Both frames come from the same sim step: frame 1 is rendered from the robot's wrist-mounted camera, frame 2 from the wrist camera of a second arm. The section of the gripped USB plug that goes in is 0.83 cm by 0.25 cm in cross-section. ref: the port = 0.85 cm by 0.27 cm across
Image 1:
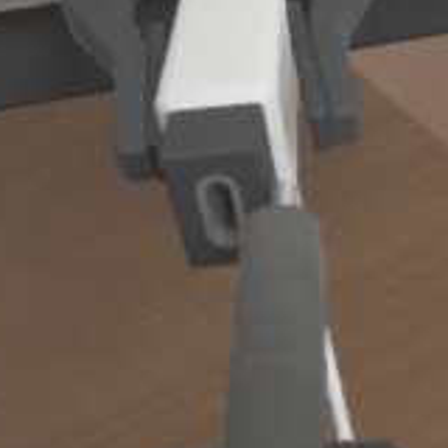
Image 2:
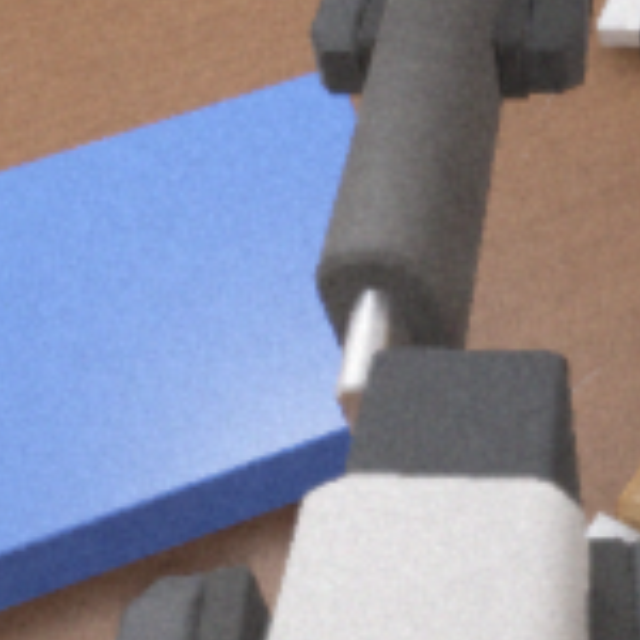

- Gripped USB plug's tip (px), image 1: x=286, y=209
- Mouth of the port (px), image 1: x=222, y=212
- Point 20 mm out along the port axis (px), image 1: x=205, y=367
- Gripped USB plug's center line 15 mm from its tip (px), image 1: x=282, y=314
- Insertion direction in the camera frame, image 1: [-0.05, -0.63, 0.78]
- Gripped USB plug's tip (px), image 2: x=368, y=430
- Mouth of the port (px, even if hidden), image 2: x=484, y=437
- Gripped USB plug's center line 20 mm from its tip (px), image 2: x=421, y=174
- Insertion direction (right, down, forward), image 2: [-0.08, 0.66, -0.75]
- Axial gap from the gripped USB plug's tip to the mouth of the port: 0.3 mm
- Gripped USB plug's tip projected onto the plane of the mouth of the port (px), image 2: x=367, y=435
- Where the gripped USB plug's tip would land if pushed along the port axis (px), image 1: x=286, y=207
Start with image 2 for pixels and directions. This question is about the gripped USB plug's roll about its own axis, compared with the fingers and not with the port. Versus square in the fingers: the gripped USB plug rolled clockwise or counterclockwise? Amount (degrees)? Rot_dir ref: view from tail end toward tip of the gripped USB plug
3° clockwise
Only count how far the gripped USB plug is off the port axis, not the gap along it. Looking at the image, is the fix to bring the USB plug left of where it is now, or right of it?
The fix is to bring it right.
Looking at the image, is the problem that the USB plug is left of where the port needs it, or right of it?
It's left of it.
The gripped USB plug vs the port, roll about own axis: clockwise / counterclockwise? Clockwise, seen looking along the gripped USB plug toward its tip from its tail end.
Clockwise
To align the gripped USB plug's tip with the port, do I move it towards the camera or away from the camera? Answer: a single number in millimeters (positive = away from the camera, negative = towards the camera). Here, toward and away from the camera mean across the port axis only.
-1.7
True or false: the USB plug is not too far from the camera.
False
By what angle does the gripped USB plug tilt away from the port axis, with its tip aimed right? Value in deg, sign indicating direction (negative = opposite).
+1
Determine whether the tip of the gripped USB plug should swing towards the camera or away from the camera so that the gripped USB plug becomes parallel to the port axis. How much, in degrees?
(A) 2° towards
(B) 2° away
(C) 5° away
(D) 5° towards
A
